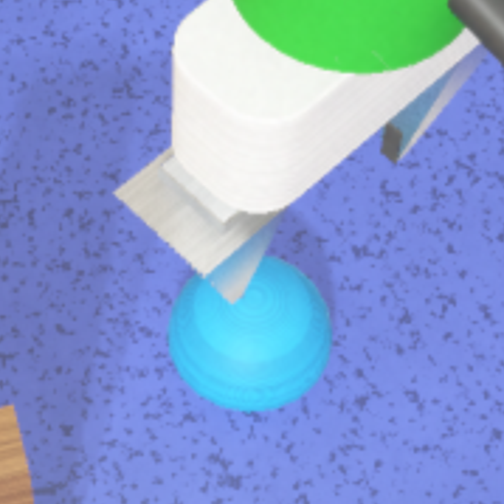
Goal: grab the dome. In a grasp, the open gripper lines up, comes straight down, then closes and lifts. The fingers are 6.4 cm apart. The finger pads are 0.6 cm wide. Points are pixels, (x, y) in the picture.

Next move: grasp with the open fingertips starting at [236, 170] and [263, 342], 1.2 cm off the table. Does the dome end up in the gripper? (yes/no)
no
